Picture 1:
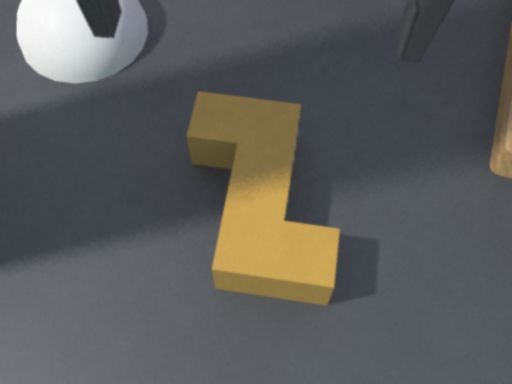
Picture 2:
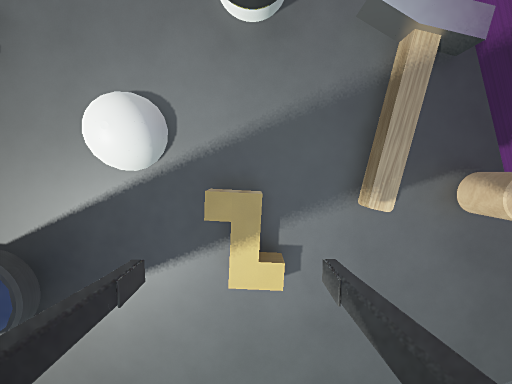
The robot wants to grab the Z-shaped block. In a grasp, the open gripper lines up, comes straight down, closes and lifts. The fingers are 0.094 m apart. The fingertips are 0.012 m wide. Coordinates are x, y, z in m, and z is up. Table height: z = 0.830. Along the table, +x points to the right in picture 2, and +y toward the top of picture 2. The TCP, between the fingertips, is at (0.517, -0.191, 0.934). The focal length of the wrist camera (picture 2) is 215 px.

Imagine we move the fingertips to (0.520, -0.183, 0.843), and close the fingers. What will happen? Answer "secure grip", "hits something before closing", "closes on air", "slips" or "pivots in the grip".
secure grip

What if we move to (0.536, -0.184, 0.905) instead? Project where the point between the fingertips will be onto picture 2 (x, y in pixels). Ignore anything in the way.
(265, 239)

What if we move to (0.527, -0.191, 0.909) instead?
(252, 252)

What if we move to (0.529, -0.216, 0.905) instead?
(255, 285)
